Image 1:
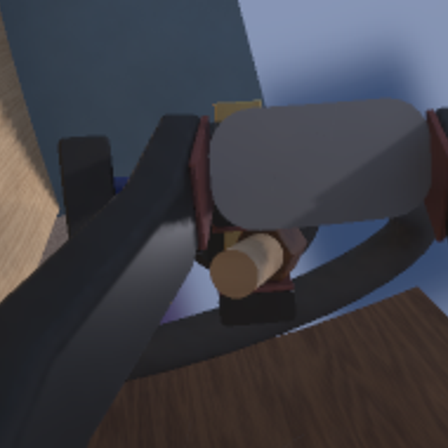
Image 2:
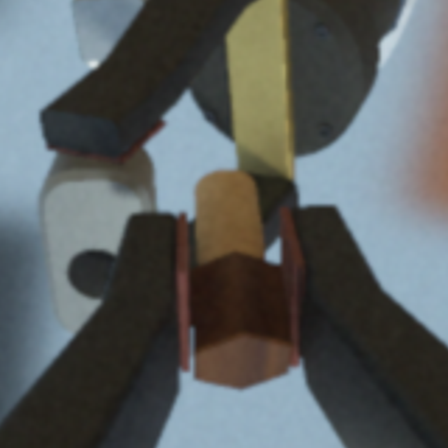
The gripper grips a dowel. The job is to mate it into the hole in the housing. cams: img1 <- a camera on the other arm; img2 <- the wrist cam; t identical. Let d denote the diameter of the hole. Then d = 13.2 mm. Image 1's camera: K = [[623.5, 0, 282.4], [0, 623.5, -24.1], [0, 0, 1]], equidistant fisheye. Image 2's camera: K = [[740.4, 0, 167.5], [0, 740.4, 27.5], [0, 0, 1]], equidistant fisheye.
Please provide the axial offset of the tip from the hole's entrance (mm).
5.2

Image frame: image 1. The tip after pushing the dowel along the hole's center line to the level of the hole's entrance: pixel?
(233, 279)

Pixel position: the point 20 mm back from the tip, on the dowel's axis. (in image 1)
(259, 256)

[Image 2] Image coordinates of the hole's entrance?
(96, 274)

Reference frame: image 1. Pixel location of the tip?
(233, 274)

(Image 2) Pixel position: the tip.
(224, 191)

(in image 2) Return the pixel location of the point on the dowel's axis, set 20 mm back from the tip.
(233, 271)

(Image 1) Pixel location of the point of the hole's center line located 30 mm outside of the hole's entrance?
(306, 147)

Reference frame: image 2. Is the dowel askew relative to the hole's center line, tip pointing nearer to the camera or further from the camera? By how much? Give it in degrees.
19° nearer

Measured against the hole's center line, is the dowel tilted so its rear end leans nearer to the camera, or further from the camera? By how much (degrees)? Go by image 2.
19° further

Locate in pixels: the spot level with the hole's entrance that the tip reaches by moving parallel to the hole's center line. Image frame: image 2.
(223, 179)

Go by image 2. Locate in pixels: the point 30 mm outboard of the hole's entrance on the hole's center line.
(78, 362)

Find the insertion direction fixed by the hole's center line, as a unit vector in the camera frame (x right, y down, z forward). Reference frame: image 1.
[0.08, -0.22, -0.97]

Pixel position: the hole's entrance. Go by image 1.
(321, 154)

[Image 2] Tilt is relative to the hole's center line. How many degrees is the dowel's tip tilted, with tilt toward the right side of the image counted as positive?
-4°

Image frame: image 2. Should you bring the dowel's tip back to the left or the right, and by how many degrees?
The right, 4°

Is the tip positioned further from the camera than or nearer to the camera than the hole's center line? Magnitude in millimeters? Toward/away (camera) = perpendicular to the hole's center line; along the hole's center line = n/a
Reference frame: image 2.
24.9 mm nearer

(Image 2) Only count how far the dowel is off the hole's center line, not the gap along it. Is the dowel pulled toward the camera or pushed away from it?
pulled
